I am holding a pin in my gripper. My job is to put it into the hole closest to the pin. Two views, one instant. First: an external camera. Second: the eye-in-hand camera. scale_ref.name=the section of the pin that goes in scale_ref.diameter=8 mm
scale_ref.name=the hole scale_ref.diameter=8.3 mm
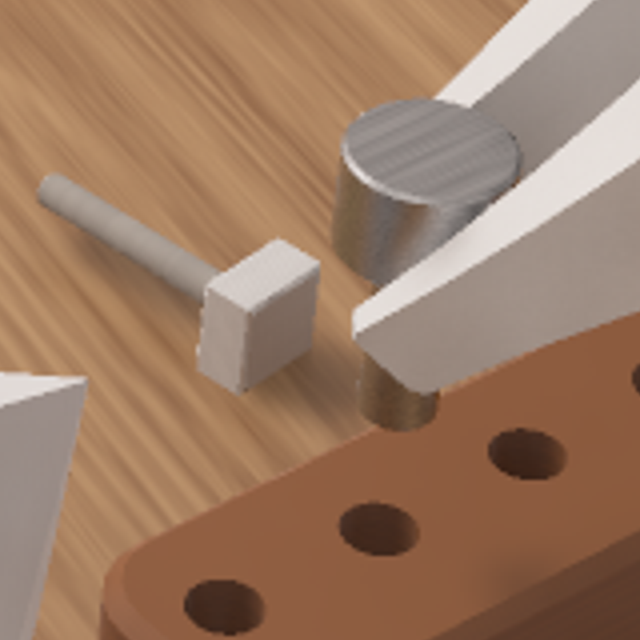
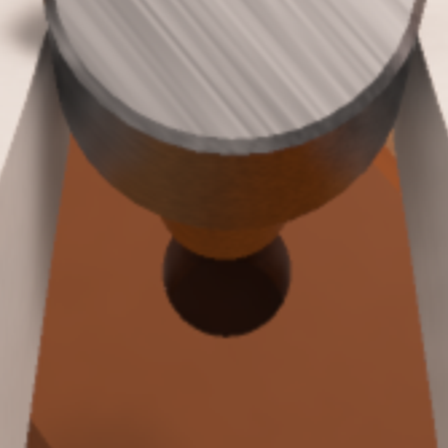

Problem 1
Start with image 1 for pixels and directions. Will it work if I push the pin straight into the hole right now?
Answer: Yes. It's lined up and straight, so guide it straight in.

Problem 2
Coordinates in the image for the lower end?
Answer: (396, 410)

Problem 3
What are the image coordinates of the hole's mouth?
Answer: (379, 529)

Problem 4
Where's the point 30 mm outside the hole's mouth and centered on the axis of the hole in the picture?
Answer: (411, 303)

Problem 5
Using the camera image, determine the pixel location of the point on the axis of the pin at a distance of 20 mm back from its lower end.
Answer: (417, 253)

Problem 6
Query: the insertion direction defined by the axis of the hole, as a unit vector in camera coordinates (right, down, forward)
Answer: [0.02, 0.79, 0.62]

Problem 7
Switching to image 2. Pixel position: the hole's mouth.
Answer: (226, 270)

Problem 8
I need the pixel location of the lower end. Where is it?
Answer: (224, 191)

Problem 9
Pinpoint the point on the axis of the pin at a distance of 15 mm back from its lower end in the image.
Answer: (228, 100)

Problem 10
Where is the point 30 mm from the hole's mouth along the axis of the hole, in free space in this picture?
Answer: (225, 108)

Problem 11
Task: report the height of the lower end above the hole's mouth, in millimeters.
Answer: 16

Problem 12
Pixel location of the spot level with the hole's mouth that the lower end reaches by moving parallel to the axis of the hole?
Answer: (225, 270)

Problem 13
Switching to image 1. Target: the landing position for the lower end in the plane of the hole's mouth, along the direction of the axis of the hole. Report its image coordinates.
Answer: (379, 530)
